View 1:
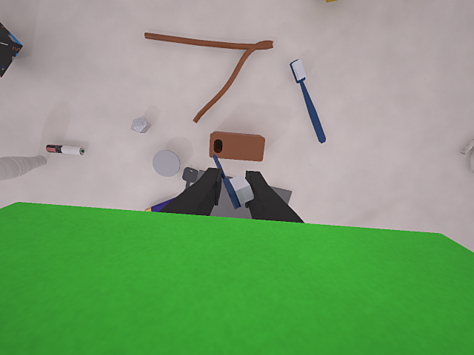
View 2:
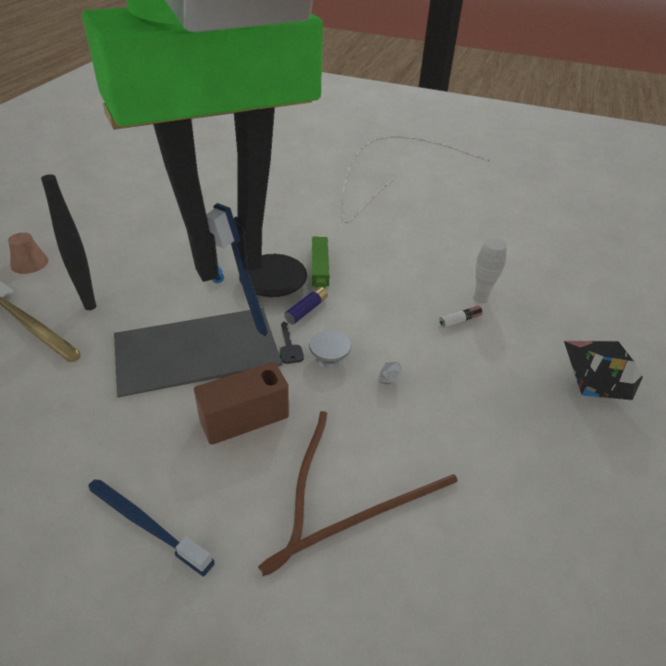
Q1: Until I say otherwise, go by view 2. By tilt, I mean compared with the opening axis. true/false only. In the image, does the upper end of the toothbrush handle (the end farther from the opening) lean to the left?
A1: true
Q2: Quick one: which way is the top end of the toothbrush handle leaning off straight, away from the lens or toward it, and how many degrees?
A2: Toward the lens, 3°
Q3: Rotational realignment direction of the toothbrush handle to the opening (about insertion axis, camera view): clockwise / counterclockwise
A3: clockwise
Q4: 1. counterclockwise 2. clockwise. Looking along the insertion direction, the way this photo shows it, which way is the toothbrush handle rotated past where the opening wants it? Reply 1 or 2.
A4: 1
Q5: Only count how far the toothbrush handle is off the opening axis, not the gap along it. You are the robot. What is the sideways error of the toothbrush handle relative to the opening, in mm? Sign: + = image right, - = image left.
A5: -2.6 mm
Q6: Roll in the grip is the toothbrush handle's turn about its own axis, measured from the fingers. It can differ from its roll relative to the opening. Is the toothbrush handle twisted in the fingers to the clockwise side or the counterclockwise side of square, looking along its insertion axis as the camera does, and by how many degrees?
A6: the counterclockwise side, 25 degrees
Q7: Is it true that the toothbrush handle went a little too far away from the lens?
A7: Yes
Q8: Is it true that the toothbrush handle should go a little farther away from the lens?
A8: No
